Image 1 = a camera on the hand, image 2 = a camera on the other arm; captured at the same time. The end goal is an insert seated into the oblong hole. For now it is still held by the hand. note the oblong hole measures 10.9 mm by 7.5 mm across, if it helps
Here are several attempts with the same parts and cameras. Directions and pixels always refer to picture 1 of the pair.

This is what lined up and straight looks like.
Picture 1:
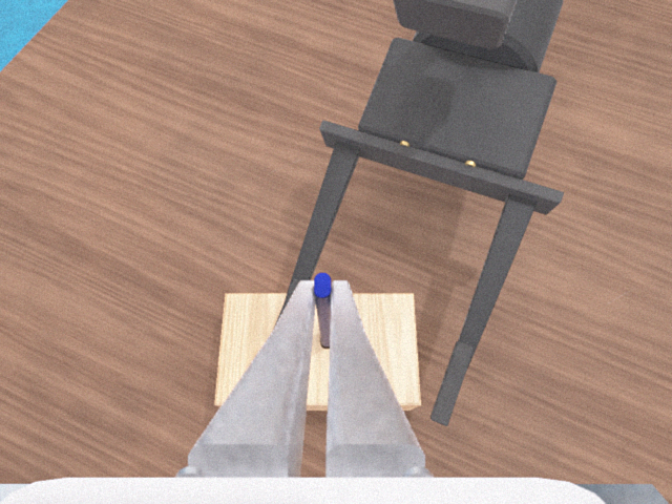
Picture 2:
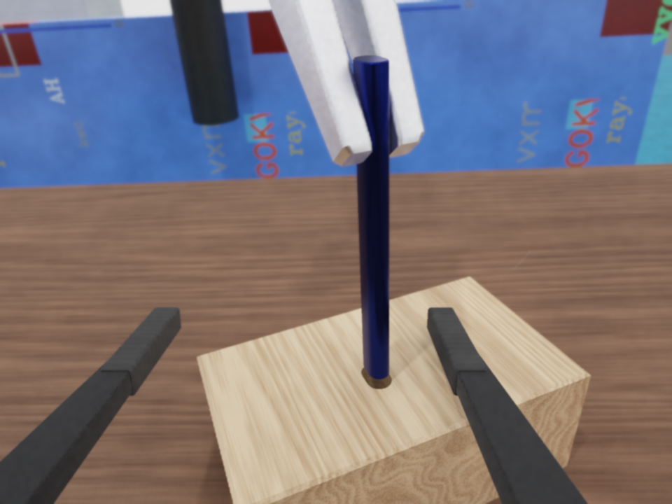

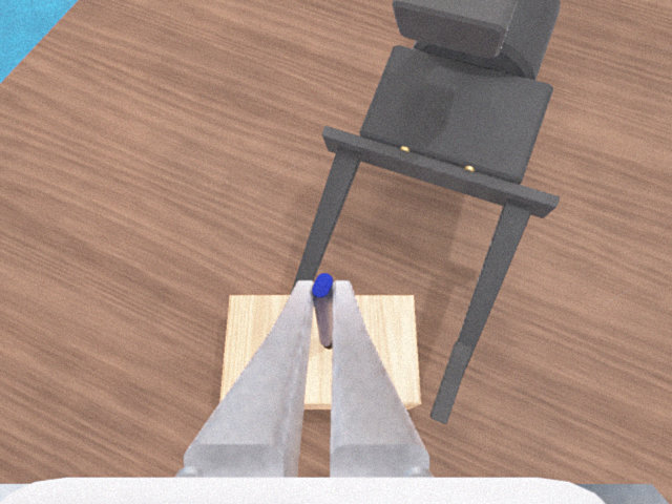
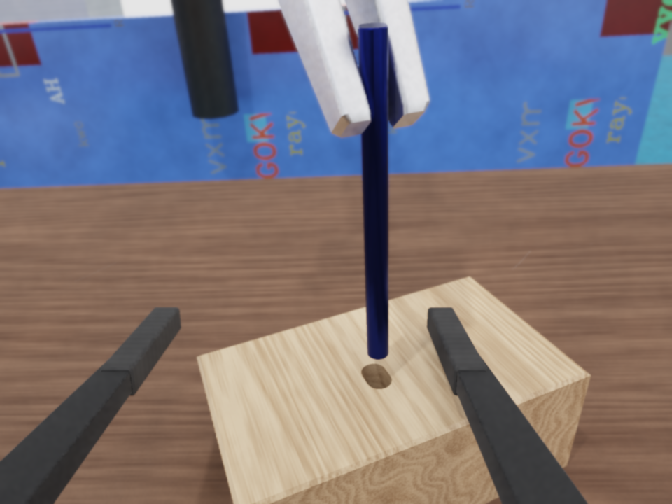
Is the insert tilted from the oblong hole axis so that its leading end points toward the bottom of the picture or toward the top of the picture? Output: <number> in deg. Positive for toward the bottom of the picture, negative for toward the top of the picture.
0
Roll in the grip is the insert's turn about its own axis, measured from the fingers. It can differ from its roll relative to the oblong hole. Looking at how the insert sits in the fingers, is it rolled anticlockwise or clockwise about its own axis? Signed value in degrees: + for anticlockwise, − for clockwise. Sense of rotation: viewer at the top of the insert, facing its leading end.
-25
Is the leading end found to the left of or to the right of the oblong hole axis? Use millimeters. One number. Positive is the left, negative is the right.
1.1
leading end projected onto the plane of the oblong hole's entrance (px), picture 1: [327, 341]
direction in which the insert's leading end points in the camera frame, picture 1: [0.00, 0.39, 0.92]
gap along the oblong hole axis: 9.1 mm

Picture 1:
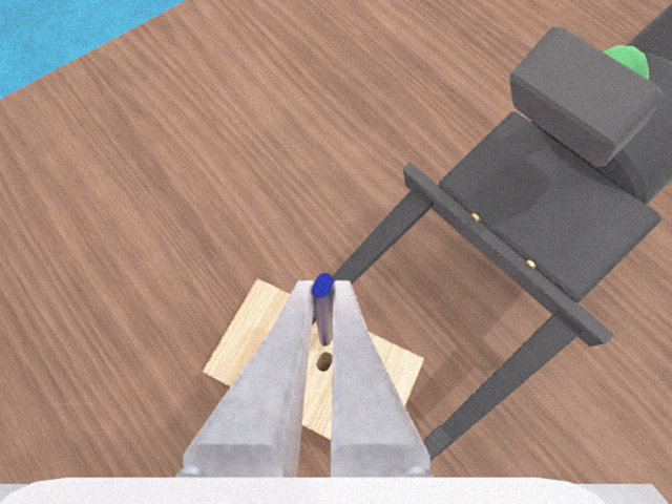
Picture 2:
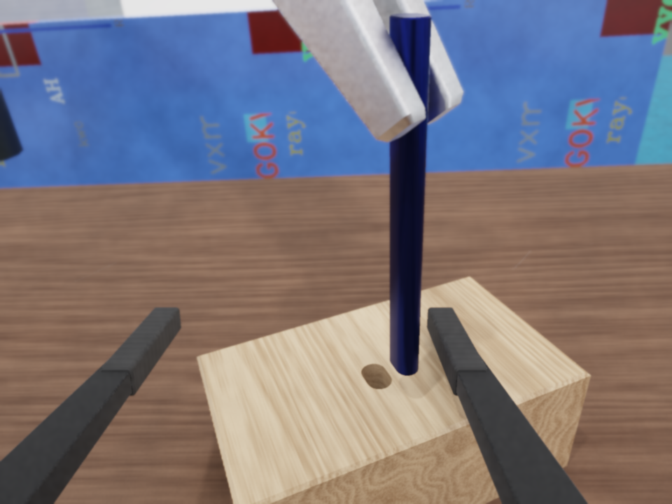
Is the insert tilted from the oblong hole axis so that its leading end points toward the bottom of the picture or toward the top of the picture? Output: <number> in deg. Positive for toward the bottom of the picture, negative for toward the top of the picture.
0
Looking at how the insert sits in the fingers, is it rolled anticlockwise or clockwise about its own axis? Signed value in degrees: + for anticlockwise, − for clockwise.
-28
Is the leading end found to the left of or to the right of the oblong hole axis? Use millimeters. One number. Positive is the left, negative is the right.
-1.3
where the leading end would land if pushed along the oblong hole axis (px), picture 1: [327, 342]
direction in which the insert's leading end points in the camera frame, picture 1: [0.00, 0.39, 0.92]
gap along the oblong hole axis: 11.5 mm

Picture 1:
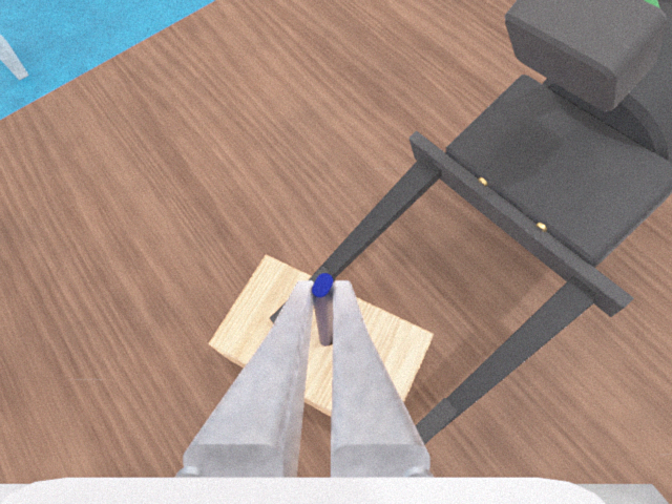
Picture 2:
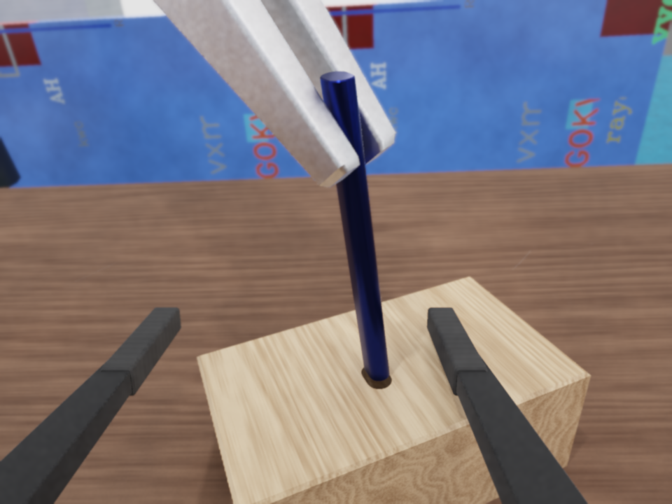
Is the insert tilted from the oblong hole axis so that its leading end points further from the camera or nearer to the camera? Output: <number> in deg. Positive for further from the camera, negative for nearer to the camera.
4
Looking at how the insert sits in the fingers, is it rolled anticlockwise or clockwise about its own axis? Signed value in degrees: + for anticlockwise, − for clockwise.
-28
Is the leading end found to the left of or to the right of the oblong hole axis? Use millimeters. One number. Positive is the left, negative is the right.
1.9
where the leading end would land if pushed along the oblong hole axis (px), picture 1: [326, 337]
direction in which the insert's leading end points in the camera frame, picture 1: [0.00, 0.39, 0.92]
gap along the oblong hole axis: 0.4 mm
